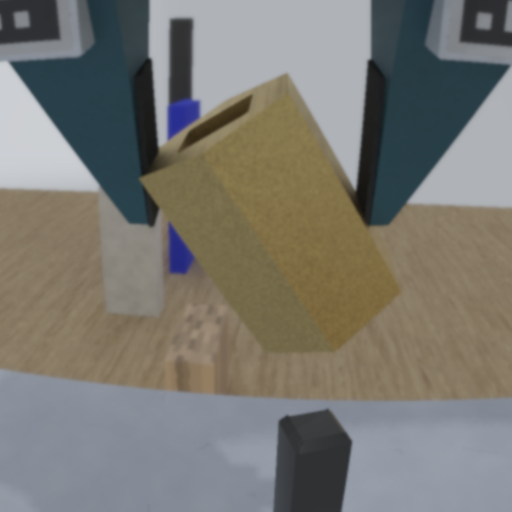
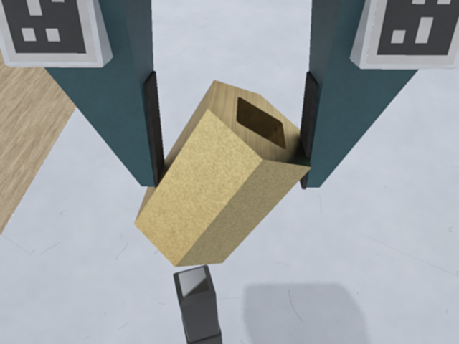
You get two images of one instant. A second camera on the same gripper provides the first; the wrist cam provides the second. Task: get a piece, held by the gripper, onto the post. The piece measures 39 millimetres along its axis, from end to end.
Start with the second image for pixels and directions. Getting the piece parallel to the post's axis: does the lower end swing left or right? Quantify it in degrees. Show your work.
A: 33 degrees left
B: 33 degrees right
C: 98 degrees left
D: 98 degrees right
Lower end at (183, 225)
30 mm back along its center line: (239, 150)
If it were straight, that would be at (169, 146)
The difference has a component of 70.1 px right
At about 4.27 px/mm, that's 70.1 / 4.27 = 16.4 mm
Its rear end leans asin(16.4 / 30) = 33° that way, so its lower end points left
So: B
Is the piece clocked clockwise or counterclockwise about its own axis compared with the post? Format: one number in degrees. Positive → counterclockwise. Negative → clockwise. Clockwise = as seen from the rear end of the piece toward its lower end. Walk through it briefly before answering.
Across its lower end, its midline runs from (140, 205) to (223, 243)
Matched to the post, that would run from (139, 219) to (221, 230)
So it's rolled about 22° clockwise
So: -22
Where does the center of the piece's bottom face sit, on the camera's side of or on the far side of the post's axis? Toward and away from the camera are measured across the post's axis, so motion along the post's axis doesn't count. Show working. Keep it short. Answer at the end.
The second image: lower end at (183, 225), post at (193, 281)
The first image: lower end at (330, 300), post at (315, 424)
Let g be the gap along the axis, d the offset away from the second image's camera, and s the offset to the right in the second image
s ≈ -0.1 mm
In the second image it looks 15.8 mm out along the axis: 0.47 g + 0.88 d = 15.8
In the first image it looks 22.9 mm out along the axis: 0.8 g - 0.56 d - 0.22 s = 22.9
Solving: g = 30.0 mm, d = 2.0 mm
So: far side
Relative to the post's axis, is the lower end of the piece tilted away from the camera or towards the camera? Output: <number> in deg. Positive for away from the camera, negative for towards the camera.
0
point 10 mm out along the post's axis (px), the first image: (319, 385)
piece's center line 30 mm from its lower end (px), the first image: (245, 168)
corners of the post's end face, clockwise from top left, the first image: (283, 414), (328, 406), (348, 433), (300, 443)
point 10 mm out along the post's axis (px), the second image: (191, 266)
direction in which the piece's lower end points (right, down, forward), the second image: [-0.52, 0.68, 0.52]
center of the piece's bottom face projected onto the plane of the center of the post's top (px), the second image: (192, 277)
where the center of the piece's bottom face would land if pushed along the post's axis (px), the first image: (318, 429)
